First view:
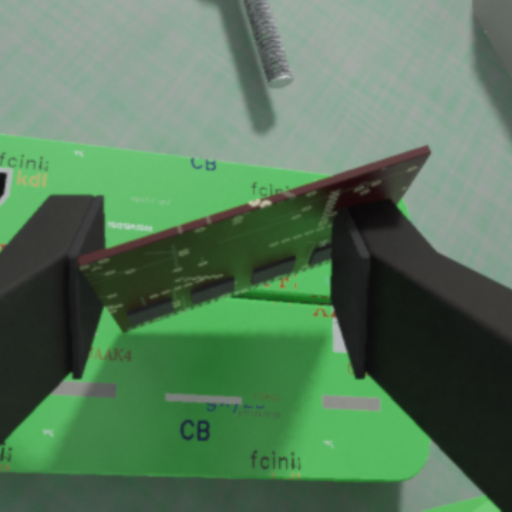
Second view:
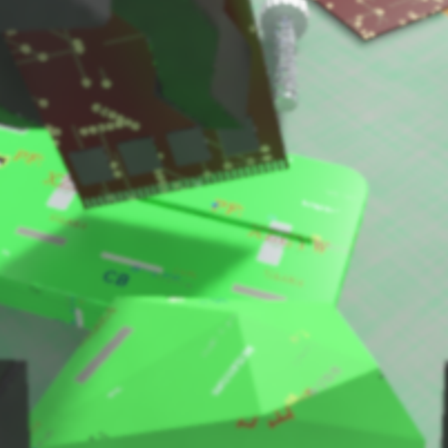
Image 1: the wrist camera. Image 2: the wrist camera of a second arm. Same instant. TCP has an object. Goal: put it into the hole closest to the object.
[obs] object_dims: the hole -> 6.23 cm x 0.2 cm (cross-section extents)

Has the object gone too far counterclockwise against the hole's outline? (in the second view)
Yes
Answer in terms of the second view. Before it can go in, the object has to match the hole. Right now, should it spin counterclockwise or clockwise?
clockwise
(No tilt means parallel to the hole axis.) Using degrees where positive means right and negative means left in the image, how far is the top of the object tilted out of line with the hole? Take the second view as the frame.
-15°
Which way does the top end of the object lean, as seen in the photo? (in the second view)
Left
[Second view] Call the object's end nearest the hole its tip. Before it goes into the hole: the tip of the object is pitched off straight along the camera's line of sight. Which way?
Toward the lens
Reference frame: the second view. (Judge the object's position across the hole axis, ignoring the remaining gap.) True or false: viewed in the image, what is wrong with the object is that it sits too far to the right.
False
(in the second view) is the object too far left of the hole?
yes
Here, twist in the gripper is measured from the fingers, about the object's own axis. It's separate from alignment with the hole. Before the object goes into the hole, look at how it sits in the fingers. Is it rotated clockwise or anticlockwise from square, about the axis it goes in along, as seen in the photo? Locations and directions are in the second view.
It's rotated anticlockwise from square.
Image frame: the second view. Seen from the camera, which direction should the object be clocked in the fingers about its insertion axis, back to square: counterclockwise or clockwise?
clockwise
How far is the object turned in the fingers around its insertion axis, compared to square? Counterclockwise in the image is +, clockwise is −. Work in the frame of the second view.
18°
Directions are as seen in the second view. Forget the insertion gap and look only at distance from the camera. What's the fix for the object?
Move it toward the camera.
